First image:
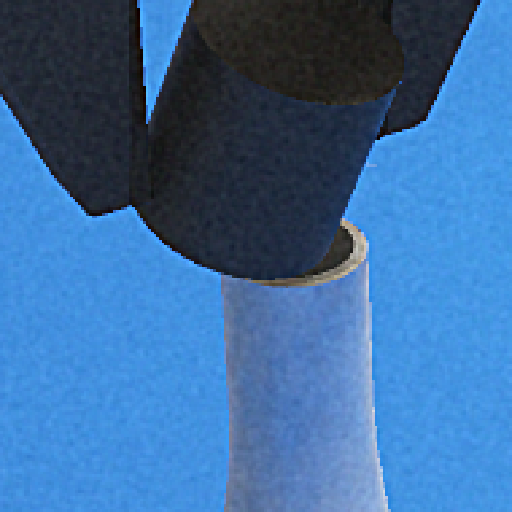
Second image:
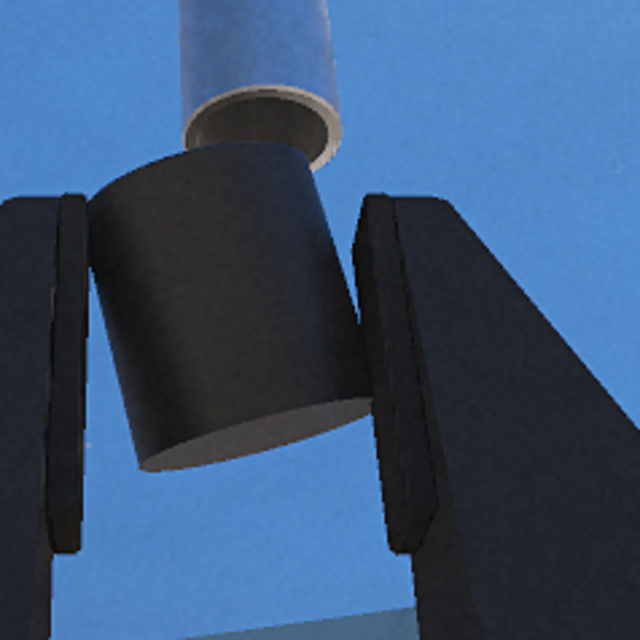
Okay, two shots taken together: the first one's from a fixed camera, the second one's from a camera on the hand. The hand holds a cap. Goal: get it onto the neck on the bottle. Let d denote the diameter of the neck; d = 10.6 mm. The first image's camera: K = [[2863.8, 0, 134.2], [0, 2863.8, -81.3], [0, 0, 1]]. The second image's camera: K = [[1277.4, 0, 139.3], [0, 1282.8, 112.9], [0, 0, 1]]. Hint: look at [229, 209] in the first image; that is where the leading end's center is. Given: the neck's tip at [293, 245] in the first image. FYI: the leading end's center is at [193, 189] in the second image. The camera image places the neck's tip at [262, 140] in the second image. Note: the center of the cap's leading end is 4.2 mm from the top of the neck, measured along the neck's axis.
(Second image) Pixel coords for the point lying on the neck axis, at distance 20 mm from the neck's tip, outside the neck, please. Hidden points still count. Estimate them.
[284, 422]
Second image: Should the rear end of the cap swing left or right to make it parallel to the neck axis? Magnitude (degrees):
12° left
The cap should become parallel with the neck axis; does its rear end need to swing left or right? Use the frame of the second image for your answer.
Left
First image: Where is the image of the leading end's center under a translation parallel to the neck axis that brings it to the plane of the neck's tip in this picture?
[232, 261]
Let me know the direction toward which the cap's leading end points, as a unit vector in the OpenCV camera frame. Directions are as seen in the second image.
[-0.24, -0.89, 0.38]
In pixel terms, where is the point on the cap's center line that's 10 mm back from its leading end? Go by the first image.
[272, 99]
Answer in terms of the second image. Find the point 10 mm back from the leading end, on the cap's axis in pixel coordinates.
[235, 341]
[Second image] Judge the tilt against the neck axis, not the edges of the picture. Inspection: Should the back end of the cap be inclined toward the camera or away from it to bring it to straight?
The back end should be inclined 18° toward the camera.
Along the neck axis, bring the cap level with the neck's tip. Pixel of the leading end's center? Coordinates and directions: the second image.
[191, 137]
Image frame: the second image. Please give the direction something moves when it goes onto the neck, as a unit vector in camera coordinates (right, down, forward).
[0.00, -0.77, 0.64]
